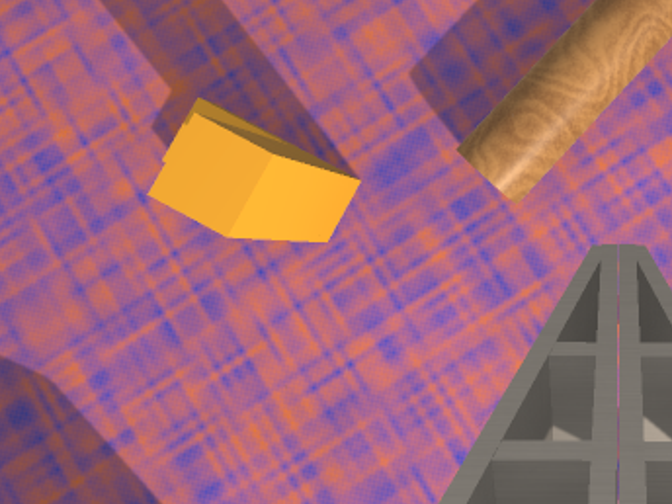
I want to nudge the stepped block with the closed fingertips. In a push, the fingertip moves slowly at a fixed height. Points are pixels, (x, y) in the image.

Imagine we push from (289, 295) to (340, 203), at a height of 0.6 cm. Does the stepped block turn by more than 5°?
Yes
